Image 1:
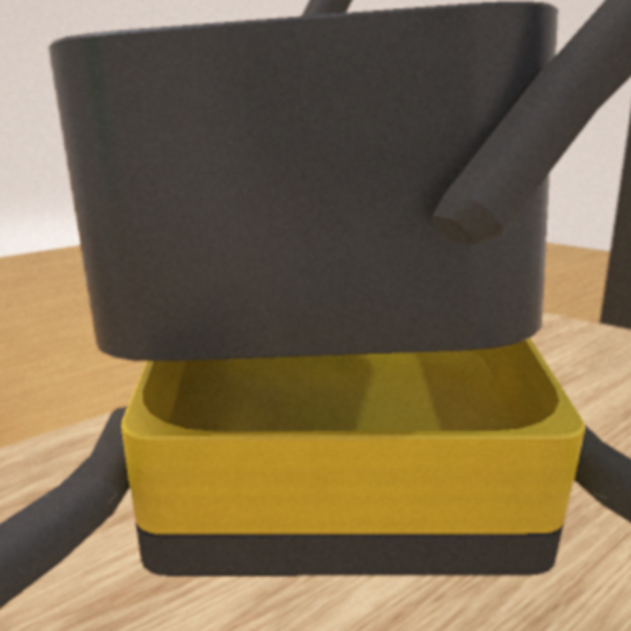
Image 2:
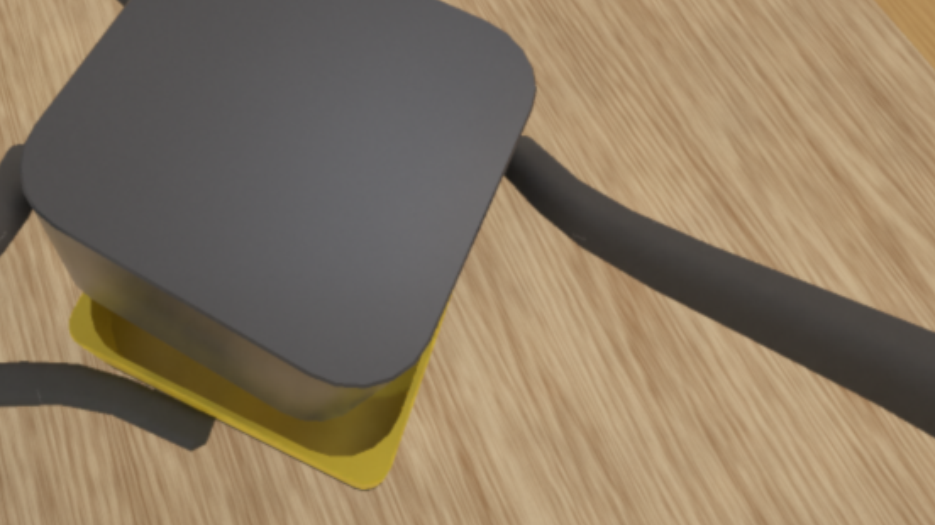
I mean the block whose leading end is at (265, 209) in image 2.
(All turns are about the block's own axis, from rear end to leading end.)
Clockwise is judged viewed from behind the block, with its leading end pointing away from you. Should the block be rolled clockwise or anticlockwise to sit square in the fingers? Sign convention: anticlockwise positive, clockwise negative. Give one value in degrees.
31.2
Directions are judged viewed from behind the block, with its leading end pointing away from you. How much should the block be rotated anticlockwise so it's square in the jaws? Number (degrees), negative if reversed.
31.2
